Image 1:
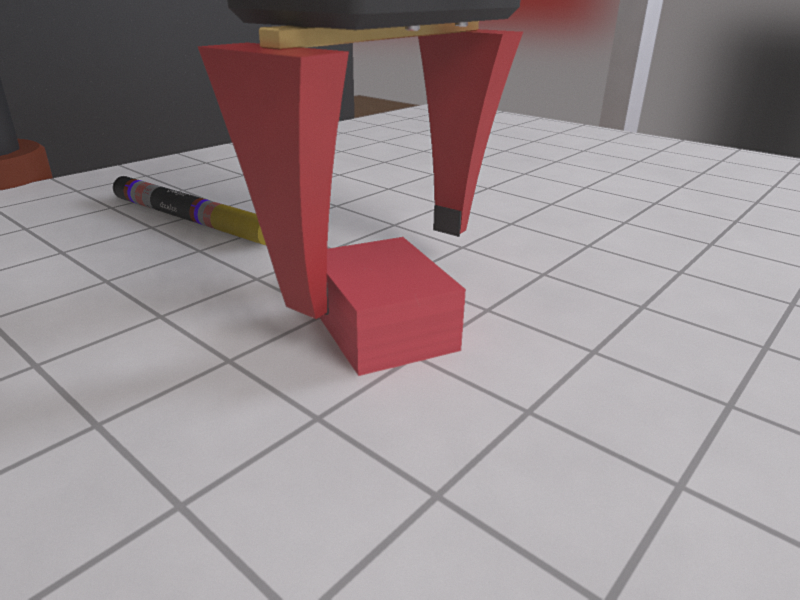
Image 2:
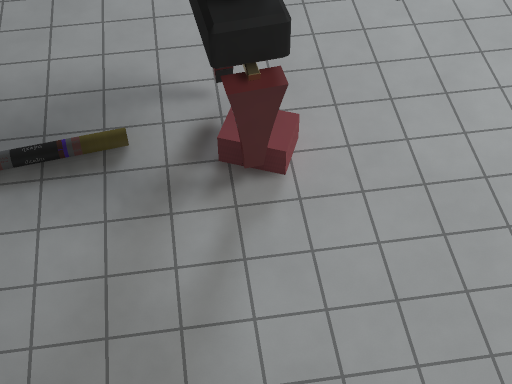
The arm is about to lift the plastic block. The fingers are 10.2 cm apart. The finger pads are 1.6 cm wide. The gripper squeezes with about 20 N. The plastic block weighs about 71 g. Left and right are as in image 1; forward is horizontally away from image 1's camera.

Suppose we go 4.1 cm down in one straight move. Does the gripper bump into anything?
Yes.
